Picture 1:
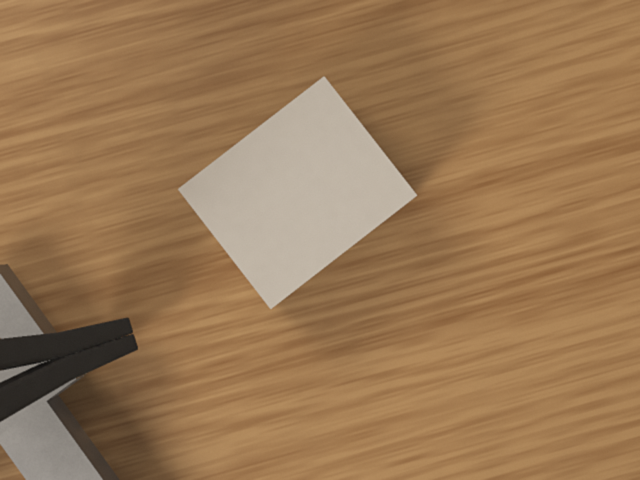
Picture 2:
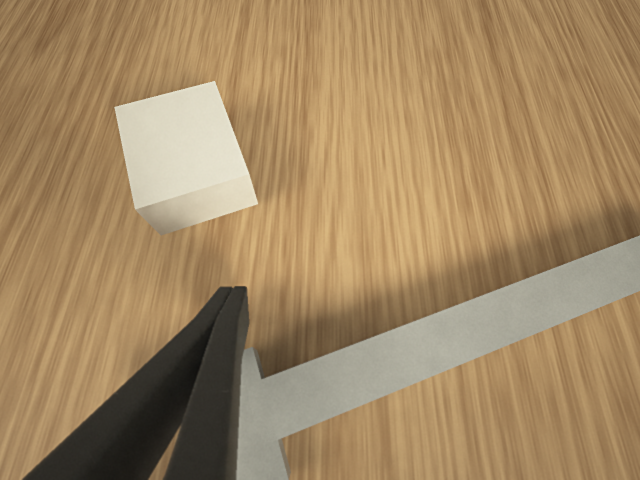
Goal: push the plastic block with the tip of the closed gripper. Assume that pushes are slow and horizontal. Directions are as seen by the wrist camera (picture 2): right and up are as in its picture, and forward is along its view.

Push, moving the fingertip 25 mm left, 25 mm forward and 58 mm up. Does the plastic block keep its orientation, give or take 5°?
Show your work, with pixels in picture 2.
The push goes from (234, 305) to (196, 179).
In picture 2, it goes mostly up.
The center of mass is at (188, 156). Projected to the push's height, it's at (190, 161).
The push's line passes through the center of mass.
Pushing up, through the center of mass, slides it with almost no turn.
Answer: Yes
